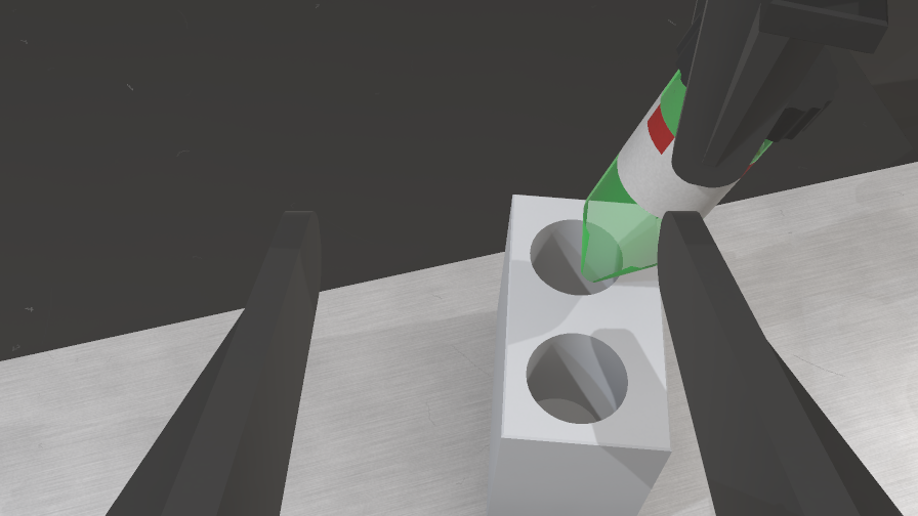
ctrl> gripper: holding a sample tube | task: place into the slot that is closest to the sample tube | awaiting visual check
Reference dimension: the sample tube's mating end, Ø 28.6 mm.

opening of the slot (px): (576, 256)
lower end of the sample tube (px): (591, 272)
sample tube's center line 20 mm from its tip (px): (620, 236)
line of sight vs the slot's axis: 37°
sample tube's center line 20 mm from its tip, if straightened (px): (602, 233)
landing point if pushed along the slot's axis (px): (589, 279)
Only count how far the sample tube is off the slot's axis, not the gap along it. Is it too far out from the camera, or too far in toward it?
Too far in toward the camera, 7.2 mm.
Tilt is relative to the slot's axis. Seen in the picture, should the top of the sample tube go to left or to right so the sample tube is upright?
left
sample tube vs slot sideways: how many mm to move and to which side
5.7 mm, left
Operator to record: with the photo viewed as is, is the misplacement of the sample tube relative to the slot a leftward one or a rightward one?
Rightward
